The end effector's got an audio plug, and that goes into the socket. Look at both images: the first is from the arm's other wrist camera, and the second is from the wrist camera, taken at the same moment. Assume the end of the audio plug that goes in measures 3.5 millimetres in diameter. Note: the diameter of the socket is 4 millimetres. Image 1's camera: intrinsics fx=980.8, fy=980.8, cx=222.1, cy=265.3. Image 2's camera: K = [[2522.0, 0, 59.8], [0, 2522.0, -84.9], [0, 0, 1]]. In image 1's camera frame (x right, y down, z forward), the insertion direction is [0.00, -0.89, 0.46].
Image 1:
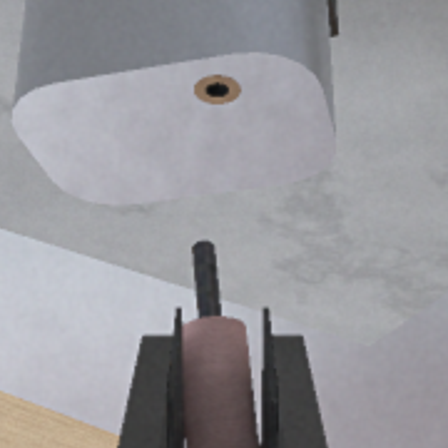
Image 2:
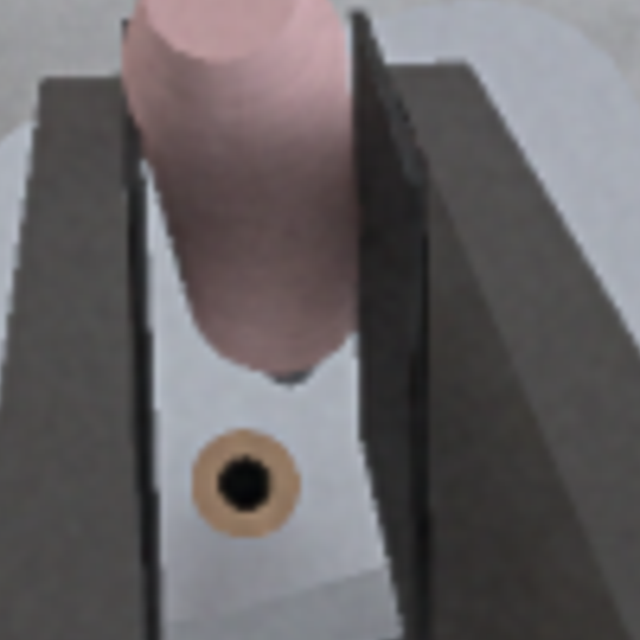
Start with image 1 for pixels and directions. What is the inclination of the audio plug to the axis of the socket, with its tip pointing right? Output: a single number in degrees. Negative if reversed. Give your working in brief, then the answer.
Tip at (203, 244)
30 mm back along its center line: (221, 439)
If it were straight, that would be at (201, 439)
The difference has a component of 20.6 px right
At about 7.38 px/mm, that's 20.6 / 7.38 = 2.8 mm
Its tail end leans asin(2.8 / 30) = 5° that way, so its tip points left
Answer: -5

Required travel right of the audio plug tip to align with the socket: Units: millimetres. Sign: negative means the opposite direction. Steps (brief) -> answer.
Tip at (203, 244), socket at (217, 90)
Gap along the axis ≈ 27.9 mm
Pushed straight in, it lands at (204, 92)
Its miss has a component of 12.6 px left
Scale that way ≈ 6.17 px/mm
Offset = 12.6 / 6.17 = 2.0 mm
Answer: 2.0
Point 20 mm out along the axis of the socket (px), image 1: (216, 196)
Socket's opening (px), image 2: (245, 483)
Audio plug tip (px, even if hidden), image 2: (289, 360)
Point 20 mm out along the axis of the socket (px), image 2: (252, 407)
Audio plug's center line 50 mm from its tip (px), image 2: (226, 17)
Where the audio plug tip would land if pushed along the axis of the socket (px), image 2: (273, 472)
